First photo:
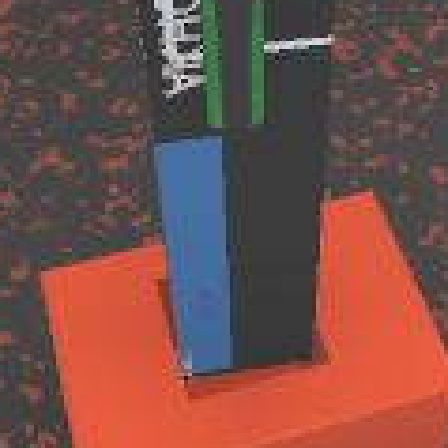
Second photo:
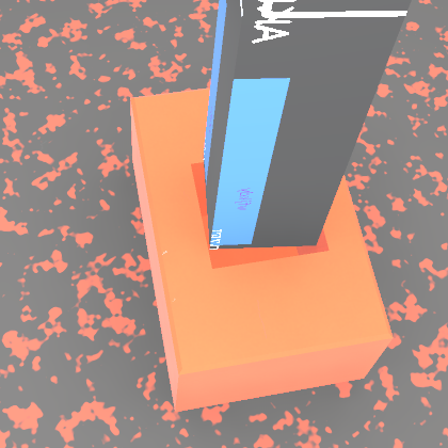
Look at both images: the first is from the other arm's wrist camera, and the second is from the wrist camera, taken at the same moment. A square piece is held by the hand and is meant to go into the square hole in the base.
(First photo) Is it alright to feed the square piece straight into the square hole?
No. Roll the square piece 7° counterclockwise, as seen from its back end. Then guide it straight in.
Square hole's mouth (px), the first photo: [240, 319]
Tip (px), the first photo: [237, 314]
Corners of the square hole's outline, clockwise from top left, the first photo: [154, 279], [286, 246], [330, 362], [188, 402]
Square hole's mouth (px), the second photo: [258, 206]
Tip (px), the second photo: [258, 199]
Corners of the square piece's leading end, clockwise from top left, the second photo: [203, 155], [303, 153], [316, 245], [209, 249]
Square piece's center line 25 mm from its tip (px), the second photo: [269, 150]
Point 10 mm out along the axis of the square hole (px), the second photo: [262, 188]
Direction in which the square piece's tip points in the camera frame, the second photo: [-0.06, 0.50, 0.86]
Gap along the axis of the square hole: 3 mm
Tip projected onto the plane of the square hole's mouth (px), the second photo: [257, 204]
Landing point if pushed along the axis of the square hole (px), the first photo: [238, 321]
